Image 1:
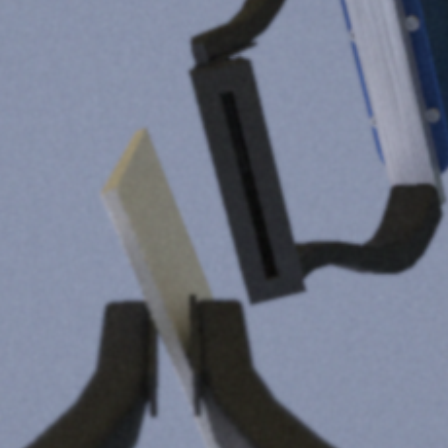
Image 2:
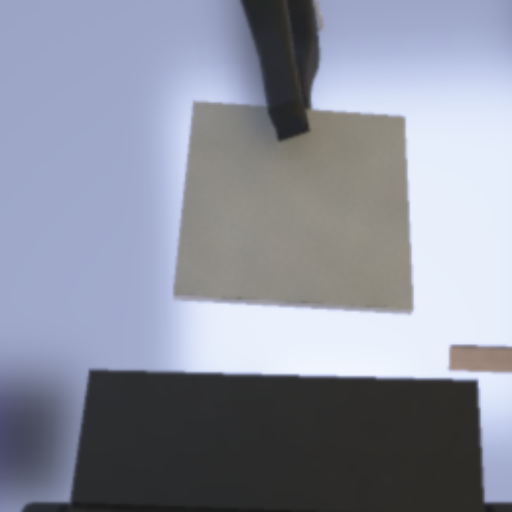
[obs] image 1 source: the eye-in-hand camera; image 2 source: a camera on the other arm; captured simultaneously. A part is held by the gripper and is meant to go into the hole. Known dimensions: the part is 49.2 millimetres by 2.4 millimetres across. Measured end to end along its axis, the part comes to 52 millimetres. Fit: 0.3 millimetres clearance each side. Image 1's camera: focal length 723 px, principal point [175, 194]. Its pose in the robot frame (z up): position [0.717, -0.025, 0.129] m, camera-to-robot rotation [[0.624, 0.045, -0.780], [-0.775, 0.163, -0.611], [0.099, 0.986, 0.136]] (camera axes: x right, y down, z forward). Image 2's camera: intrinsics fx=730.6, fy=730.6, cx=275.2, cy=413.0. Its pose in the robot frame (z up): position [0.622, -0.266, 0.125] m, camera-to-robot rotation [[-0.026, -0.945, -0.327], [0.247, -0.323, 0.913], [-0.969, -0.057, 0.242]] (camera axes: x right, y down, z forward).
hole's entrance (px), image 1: [250, 187]
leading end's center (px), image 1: [182, 233]
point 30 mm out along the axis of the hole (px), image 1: [266, 217]
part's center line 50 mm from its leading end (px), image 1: [171, 333]
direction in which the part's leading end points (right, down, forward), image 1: [0.04, -0.25, 0.97]
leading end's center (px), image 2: [293, 305]
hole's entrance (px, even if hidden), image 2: [282, 391]
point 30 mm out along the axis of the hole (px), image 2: [289, 239]
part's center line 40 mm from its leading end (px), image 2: [298, 152]
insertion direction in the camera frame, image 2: [-0.05, 0.94, -0.34]
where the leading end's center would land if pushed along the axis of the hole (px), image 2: [288, 427]
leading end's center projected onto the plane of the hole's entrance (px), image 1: [180, 204]

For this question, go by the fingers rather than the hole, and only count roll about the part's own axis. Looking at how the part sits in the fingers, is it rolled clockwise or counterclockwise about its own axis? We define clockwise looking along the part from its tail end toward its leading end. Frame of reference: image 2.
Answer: counterclockwise

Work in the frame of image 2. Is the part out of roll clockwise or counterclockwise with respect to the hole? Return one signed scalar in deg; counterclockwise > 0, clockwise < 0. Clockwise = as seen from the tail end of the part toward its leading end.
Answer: +6.0

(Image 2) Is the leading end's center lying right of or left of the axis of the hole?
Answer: right

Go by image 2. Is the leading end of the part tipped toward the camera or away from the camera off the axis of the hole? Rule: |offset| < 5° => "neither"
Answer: neither

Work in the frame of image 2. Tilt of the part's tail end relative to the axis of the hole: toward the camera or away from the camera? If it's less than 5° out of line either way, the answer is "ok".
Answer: ok

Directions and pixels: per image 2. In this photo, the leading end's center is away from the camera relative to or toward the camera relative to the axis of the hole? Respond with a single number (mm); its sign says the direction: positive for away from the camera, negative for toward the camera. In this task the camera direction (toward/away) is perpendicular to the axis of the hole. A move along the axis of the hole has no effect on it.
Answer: +18.3

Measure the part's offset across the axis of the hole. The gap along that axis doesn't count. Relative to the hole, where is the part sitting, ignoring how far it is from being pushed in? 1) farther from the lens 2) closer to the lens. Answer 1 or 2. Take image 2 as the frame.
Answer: 1

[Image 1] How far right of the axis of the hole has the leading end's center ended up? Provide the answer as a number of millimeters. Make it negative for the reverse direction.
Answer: -17.8

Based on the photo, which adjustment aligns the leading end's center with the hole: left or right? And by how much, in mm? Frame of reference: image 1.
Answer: right, 17.8 mm
